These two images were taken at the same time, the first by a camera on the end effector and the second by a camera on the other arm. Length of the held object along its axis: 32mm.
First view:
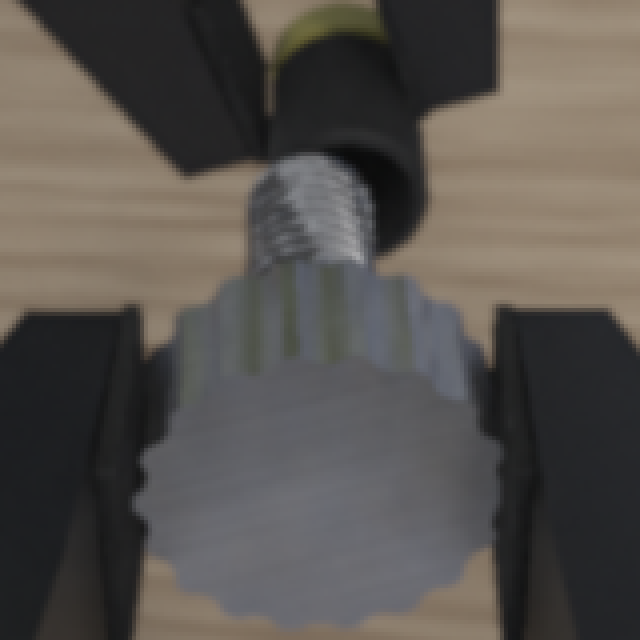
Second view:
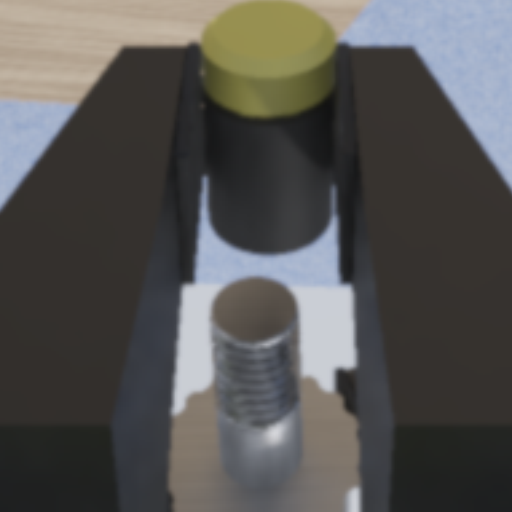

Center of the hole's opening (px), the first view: (348, 201)
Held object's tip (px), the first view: (307, 204)
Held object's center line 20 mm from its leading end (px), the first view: (315, 371)
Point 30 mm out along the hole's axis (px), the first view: (356, 442)
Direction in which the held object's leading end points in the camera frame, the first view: [-0.07, -0.52, 0.85]
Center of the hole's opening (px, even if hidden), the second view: (270, 213)
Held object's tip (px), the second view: (254, 307)
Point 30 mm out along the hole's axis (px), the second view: (272, 409)
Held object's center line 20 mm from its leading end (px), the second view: (260, 434)
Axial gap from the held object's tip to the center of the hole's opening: 7.8 mm
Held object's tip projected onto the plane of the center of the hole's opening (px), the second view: (253, 251)
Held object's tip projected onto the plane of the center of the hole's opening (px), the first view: (307, 150)
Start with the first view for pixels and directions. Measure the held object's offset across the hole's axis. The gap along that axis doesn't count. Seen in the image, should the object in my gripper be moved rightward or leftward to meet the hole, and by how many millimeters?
Rightward, 3.3 mm
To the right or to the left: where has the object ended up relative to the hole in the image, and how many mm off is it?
To the left, 3.3 mm
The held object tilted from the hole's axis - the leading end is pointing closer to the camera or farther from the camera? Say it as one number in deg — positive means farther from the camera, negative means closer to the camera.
-1
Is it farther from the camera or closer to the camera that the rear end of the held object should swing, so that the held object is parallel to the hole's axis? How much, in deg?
1° closer
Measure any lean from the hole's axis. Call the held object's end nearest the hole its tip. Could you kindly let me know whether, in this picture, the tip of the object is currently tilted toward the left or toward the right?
The tip is tilted toward the left.
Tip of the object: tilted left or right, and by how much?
Left by 2°
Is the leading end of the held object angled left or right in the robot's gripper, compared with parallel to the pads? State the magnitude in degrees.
3° left
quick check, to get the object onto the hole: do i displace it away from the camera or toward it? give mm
away from the camera, 5.1 mm
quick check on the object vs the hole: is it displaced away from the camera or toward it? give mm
toward the camera, 5.1 mm
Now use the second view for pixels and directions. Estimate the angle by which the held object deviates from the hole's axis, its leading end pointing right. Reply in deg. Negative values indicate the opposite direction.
-1
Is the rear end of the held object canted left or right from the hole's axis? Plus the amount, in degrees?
1° right
